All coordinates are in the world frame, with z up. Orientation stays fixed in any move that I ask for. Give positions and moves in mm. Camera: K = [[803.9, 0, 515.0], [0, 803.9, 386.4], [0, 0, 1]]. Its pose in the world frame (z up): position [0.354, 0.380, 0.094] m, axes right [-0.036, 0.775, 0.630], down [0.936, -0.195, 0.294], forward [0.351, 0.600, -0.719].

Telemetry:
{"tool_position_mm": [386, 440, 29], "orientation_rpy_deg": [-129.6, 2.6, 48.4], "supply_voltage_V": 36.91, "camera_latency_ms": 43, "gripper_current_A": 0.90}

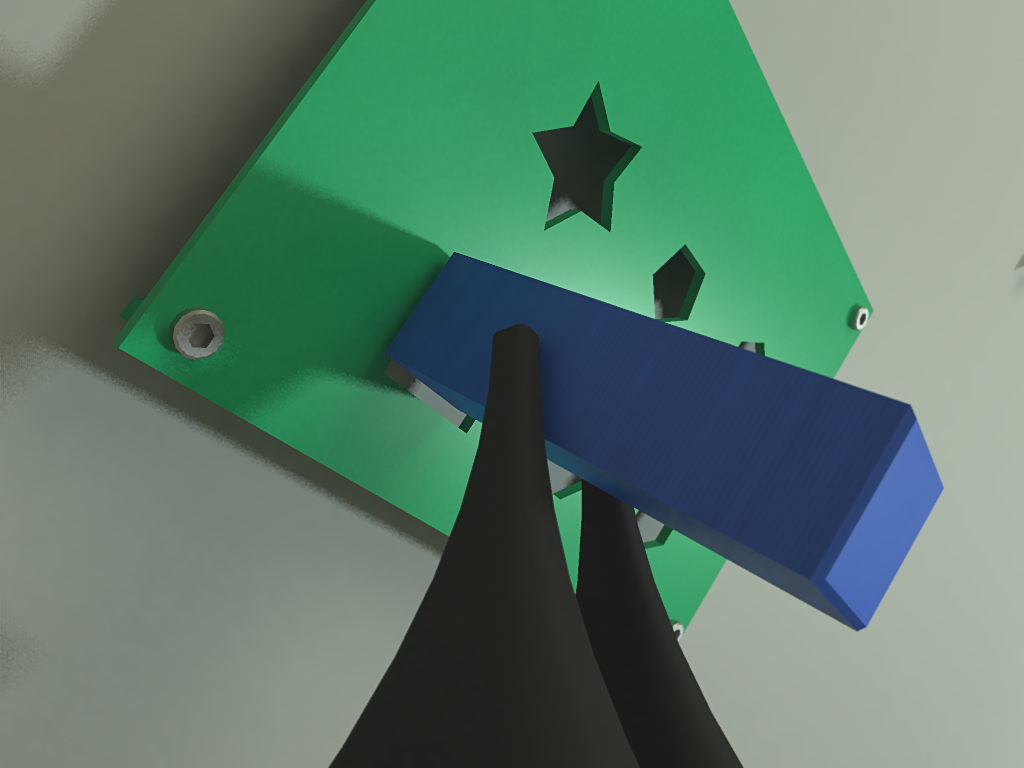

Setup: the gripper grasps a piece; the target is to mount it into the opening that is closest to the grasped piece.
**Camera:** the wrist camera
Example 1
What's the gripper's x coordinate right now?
386

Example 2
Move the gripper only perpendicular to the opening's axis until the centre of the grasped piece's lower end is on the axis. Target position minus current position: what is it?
[3, 2, 0]

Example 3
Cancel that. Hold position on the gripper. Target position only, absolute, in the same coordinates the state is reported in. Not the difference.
[386, 440, 29]
